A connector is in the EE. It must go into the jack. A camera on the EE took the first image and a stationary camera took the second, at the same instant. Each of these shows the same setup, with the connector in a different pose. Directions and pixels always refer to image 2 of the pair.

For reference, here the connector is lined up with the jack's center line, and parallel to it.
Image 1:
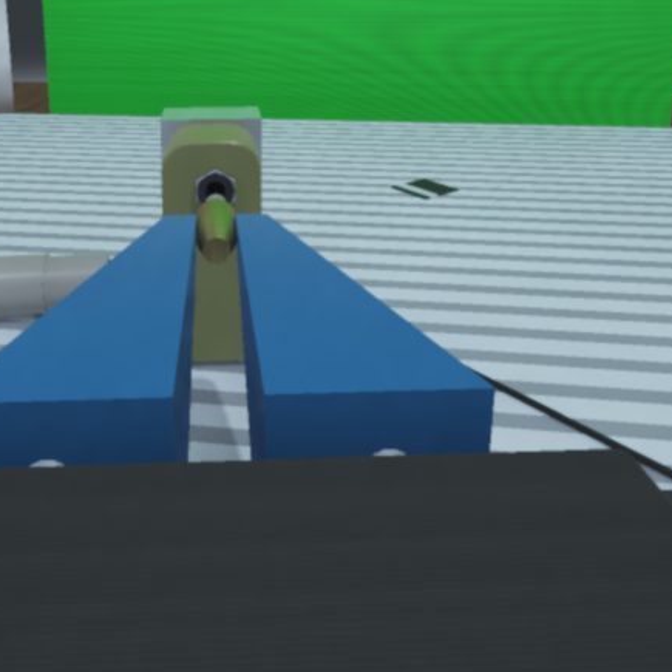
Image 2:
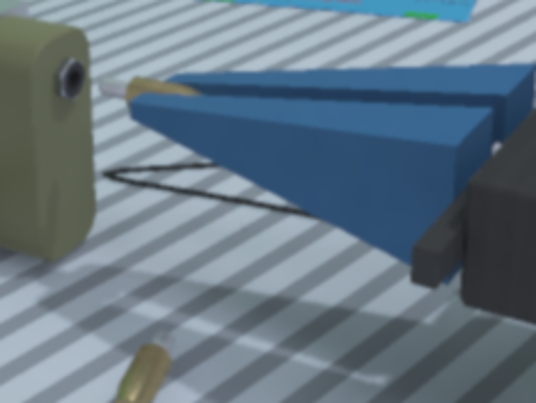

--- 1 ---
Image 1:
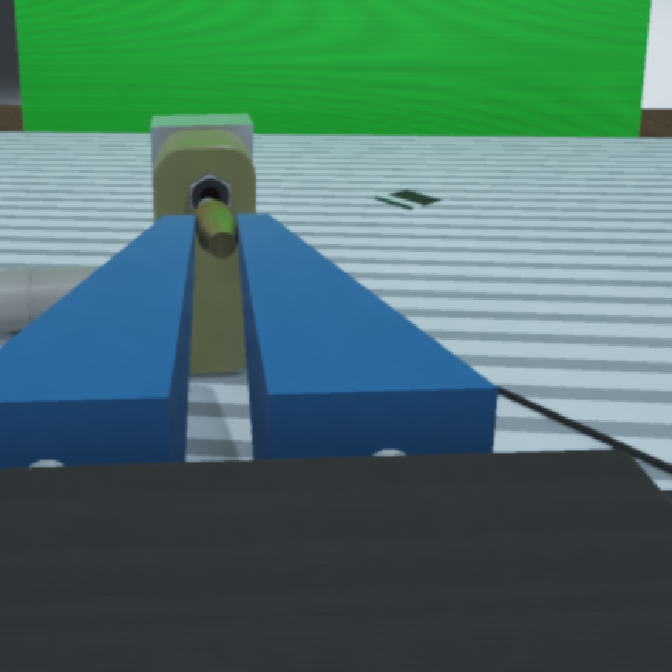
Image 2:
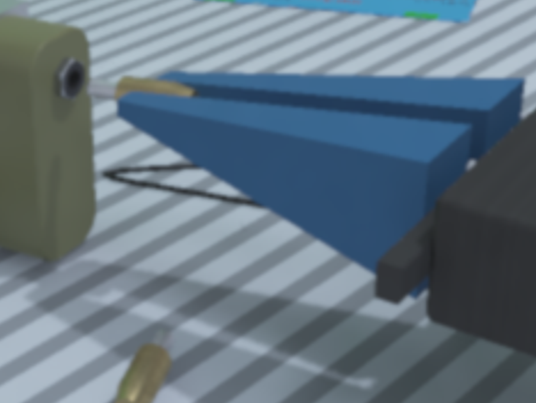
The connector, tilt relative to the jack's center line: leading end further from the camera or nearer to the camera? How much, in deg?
nearer, 2°
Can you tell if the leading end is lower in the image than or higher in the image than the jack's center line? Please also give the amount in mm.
lower, 1.3 mm
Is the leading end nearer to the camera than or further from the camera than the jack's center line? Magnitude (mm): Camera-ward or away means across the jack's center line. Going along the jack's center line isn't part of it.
nearer, 0.5 mm
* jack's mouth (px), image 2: [74, 79]

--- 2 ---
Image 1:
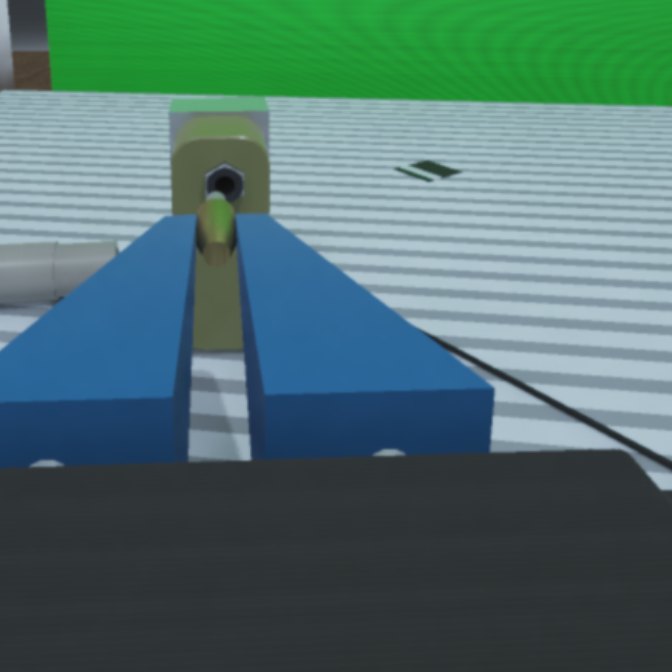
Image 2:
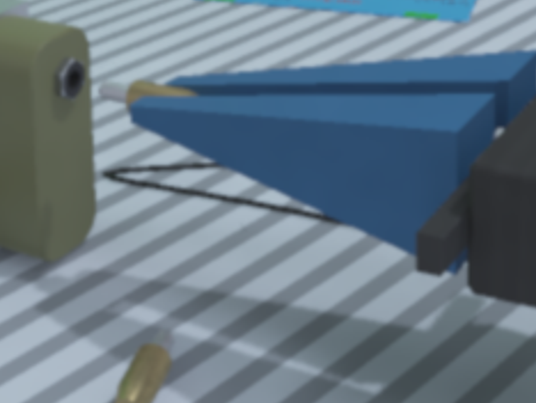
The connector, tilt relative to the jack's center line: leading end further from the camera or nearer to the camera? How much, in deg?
0°
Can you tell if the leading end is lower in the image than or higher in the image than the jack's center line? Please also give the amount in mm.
lower, 1.0 mm
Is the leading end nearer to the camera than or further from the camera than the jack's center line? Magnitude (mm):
nearer, 2.5 mm
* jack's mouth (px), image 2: [74, 79]

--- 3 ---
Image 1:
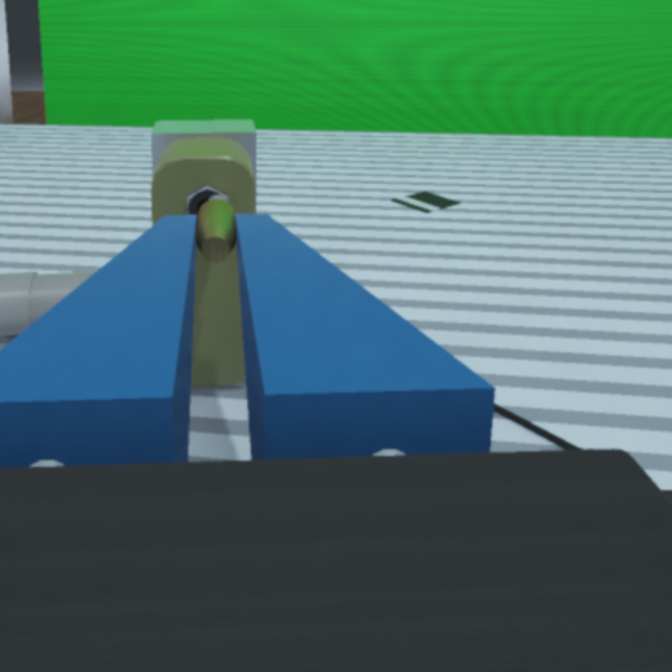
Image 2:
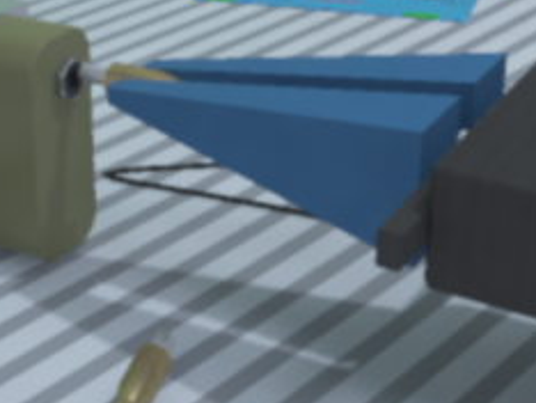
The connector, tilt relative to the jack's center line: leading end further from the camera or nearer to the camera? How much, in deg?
further, 1°
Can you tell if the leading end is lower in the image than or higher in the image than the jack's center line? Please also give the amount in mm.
higher, 2.8 mm
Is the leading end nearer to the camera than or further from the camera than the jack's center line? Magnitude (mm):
further, 1.6 mm
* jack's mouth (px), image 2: [74, 79]

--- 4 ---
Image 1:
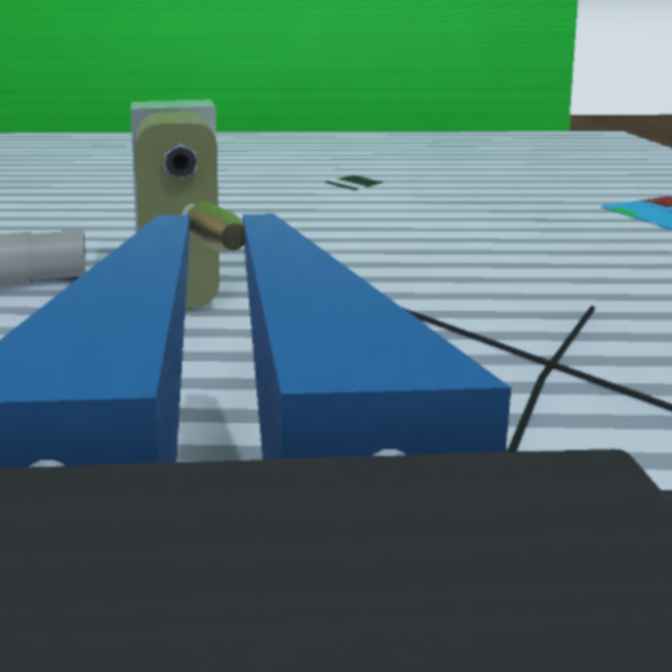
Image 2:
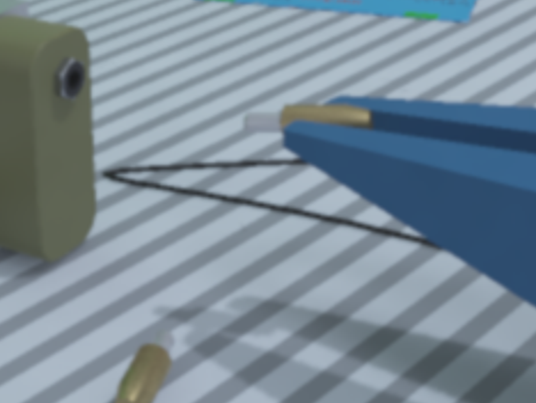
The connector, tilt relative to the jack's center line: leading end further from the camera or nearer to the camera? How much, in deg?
nearer, 9°
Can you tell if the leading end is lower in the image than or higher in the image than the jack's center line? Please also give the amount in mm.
lower, 1.6 mm
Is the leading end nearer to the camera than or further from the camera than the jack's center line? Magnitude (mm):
further, 0.8 mm
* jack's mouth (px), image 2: [74, 79]

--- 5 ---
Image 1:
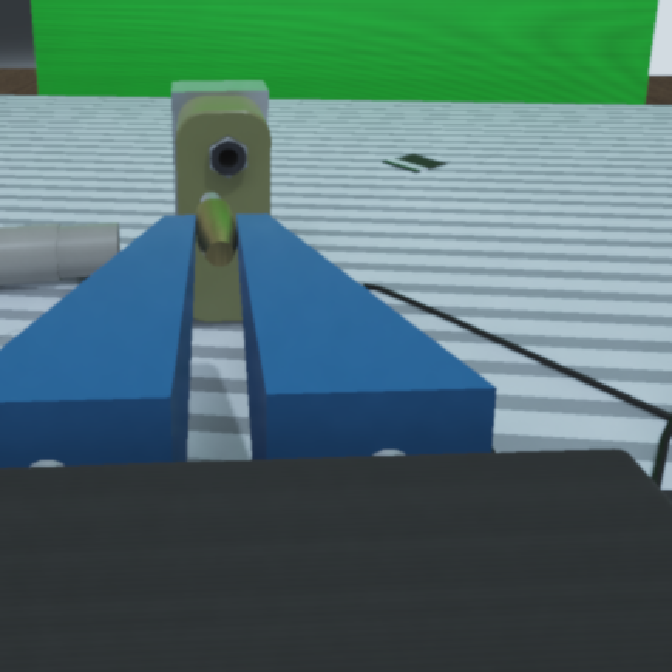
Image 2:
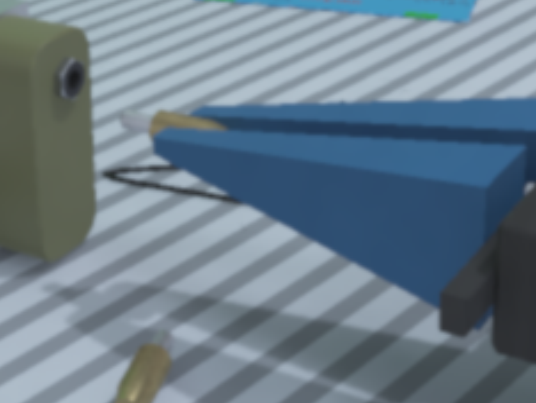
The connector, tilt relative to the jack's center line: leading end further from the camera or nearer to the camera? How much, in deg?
nearer, 2°
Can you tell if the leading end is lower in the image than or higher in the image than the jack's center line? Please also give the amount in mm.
lower, 7.8 mm
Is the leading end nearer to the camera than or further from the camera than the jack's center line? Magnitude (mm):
nearer, 3.0 mm
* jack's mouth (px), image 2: [74, 79]
